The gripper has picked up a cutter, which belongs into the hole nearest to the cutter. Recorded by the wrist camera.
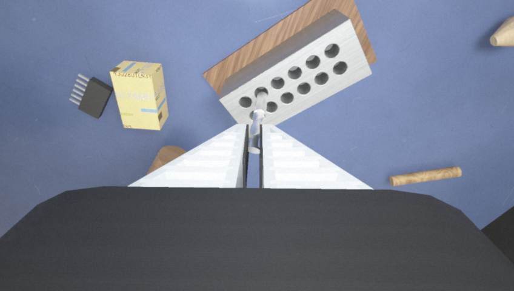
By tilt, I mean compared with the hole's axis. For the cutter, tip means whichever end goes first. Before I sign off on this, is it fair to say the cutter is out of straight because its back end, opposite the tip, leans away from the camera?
No

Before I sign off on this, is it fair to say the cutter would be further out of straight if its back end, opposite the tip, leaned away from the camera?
No

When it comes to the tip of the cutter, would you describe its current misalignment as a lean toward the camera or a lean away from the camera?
Away

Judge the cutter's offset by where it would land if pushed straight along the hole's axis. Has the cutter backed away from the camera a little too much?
Yes

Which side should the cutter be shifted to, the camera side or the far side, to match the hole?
The camera side, 2.1 mm.

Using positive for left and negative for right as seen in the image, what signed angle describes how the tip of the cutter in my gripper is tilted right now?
-3.9°

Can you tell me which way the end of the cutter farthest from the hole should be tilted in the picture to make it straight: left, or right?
Right
